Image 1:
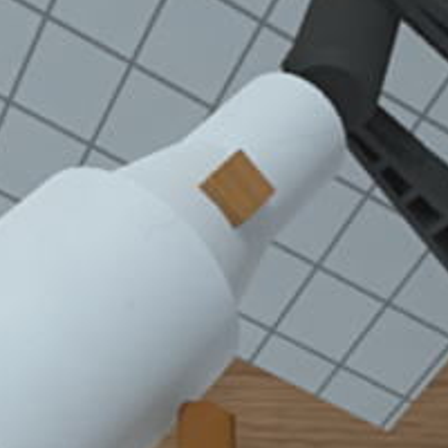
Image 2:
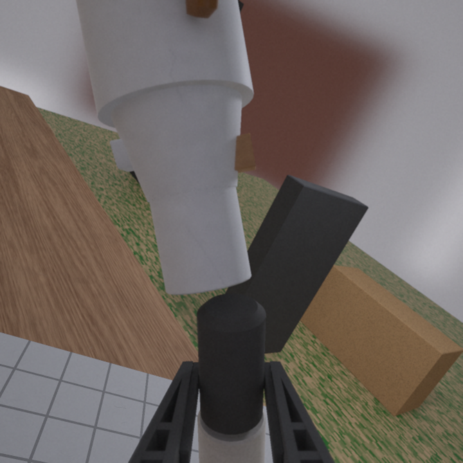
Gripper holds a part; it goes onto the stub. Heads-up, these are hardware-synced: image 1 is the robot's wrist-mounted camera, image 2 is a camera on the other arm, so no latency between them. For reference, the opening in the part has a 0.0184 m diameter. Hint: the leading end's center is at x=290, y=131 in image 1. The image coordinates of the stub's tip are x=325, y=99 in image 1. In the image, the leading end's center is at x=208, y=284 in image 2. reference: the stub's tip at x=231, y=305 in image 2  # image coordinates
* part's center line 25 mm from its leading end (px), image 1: x=204, y=212
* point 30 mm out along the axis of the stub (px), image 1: x=286, y=218
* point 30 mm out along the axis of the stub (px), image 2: x=230, y=185
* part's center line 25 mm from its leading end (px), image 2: x=190, y=183
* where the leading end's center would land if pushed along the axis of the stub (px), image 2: x=209, y=302
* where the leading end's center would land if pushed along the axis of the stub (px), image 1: x=297, y=113
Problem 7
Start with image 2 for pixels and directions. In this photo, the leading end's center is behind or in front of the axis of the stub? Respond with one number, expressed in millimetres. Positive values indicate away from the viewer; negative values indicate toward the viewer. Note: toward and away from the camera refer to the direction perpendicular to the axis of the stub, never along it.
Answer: 2.0
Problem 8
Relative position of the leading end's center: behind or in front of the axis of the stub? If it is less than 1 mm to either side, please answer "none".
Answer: behind
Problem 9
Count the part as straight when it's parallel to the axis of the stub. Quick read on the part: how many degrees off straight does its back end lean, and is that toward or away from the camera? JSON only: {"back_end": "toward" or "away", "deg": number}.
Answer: {"back_end": "away", "deg": 17}
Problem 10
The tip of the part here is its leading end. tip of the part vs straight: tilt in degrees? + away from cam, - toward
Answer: -17°
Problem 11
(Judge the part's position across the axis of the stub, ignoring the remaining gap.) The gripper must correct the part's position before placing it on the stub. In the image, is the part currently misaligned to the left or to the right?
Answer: To the left
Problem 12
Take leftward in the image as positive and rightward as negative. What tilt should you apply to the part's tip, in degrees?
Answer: 9°
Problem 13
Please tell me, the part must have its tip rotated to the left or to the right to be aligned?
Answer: To the left.
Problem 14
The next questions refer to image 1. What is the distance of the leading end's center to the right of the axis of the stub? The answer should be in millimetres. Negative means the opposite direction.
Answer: -3.8
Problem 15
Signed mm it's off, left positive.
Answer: 3.8 mm
